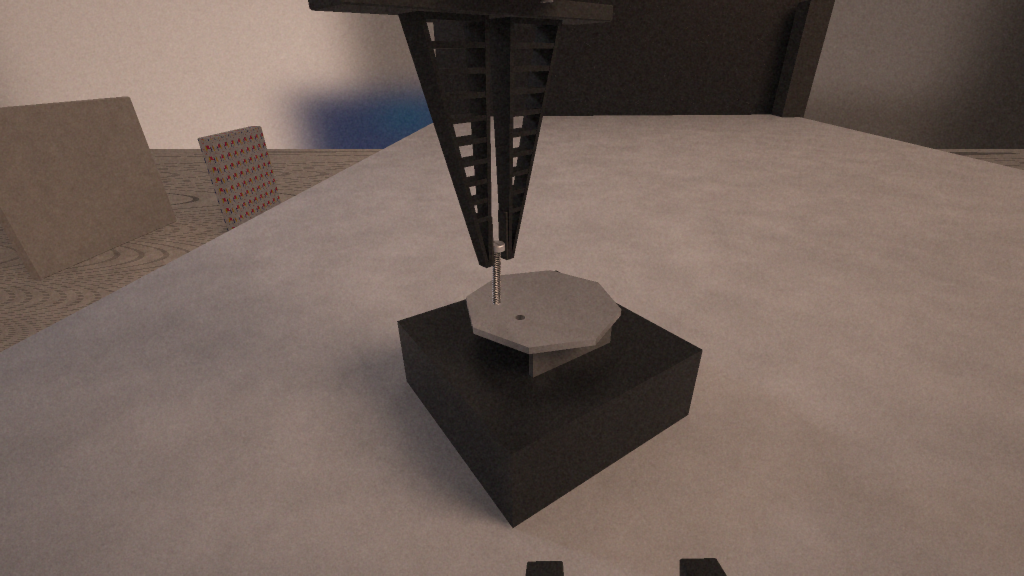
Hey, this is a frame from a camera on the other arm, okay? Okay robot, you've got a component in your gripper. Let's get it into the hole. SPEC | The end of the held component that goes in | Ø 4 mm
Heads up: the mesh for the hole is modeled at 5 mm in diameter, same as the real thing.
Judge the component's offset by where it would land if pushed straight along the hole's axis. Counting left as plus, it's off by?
11 mm
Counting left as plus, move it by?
-11 mm
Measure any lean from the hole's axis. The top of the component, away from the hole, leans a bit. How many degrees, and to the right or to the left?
2° to the right
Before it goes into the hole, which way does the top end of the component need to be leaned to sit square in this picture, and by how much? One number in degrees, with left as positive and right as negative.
2°
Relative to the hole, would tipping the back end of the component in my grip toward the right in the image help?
No
